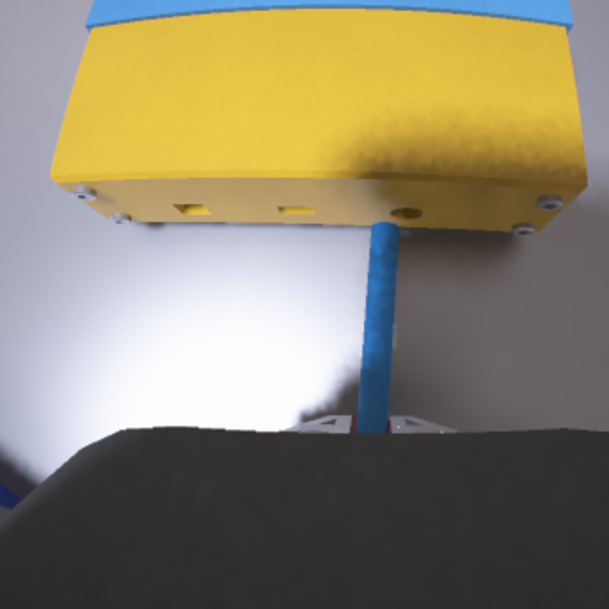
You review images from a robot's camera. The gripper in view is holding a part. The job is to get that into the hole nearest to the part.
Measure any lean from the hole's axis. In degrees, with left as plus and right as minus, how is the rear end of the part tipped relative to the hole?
+2°

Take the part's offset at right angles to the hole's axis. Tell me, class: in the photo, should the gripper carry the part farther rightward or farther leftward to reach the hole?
It should carry it farther rightward.

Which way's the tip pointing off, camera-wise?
Away from the camera.

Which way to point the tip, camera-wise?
Toward the camera.

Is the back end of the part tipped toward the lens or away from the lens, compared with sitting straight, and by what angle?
Toward the lens, 3°
